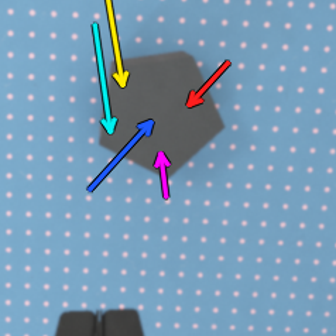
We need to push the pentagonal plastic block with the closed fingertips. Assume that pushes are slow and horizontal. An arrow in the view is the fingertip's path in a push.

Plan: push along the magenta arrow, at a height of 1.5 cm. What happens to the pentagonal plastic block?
It slides along with almost no turn.

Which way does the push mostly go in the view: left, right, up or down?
up

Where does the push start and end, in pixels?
From (166, 196) to (160, 153)
